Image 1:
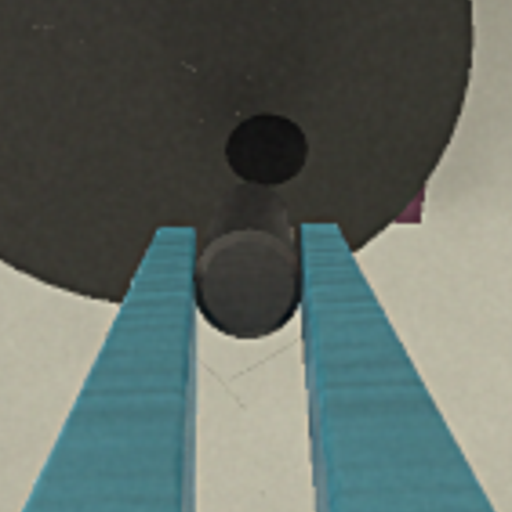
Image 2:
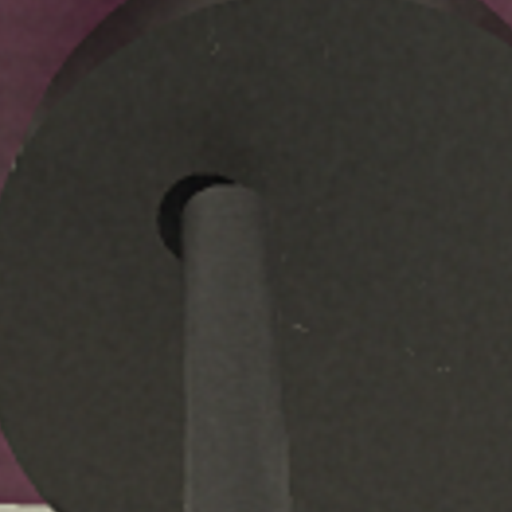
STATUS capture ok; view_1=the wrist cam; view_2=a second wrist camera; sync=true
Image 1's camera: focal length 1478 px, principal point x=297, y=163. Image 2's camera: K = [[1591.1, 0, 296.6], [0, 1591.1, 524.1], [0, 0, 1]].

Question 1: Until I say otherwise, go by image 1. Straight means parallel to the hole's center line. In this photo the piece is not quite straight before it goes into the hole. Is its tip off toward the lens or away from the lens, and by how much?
Away from the lens, 25°

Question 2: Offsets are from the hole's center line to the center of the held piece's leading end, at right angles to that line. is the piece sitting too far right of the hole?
no

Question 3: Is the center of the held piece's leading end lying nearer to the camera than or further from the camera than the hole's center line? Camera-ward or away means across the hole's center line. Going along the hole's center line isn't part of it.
Further
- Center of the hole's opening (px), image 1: x=266, y=150
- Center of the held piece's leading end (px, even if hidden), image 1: x=250, y=218
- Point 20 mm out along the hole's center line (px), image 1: x=271, y=222
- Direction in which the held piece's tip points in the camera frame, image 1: [-0.03, -0.05, 1.00]
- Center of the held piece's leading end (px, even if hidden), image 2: x=227, y=213
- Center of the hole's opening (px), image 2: x=205, y=220
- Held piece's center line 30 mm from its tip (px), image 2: x=235, y=421
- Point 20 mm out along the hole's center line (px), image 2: x=204, y=278
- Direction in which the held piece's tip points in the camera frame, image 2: [-0.05, -0.80, 0.59]
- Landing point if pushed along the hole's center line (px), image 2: x=226, y=184
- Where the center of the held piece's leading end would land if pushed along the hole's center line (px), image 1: x=249, y=178
